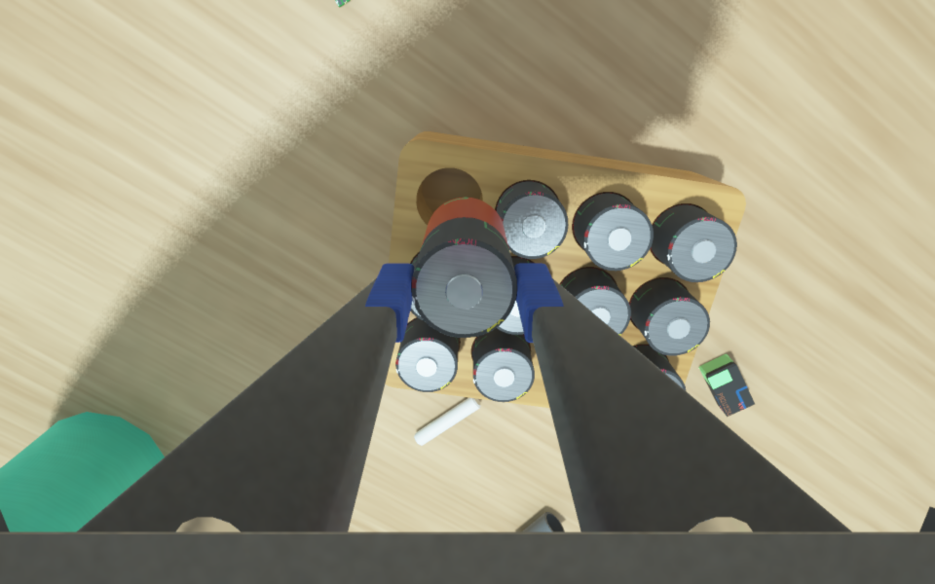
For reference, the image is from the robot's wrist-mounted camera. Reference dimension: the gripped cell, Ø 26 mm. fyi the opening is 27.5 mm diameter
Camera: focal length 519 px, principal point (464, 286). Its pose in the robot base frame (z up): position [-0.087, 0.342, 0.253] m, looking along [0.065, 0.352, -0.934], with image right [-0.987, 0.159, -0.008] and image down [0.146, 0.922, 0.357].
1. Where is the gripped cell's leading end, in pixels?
(465, 235)
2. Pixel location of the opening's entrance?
(449, 201)
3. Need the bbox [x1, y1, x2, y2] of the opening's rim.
[416, 167, 483, 234]
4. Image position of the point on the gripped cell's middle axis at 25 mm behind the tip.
(464, 258)
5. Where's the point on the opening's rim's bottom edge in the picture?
(449, 234)
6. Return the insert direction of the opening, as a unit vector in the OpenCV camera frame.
[0.01, -0.36, 0.93]
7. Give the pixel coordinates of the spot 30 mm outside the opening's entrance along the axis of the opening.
(446, 219)
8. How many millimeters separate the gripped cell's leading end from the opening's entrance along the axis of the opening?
Unclear from nearly end-on: about 29 to 51 mm. A side view would help.
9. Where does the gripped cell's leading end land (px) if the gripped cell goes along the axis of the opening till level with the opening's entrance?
(466, 207)
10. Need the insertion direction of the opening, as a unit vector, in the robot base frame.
[0.00, 0.00, -1.00]
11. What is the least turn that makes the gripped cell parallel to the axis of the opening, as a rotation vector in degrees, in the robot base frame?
[0, 0, 0]
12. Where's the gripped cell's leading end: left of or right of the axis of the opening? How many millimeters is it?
7 mm right
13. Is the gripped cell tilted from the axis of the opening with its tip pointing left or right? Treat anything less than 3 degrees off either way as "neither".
neither
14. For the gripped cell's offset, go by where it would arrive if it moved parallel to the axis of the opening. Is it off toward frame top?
No
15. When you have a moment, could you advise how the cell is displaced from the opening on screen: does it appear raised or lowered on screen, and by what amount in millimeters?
Lowered, 2 mm
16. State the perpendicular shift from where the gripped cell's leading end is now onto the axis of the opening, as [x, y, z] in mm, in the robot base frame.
[6.4, -3.4, 0.0]
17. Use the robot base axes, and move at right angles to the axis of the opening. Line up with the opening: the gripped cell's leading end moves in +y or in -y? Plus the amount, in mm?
3 mm -y
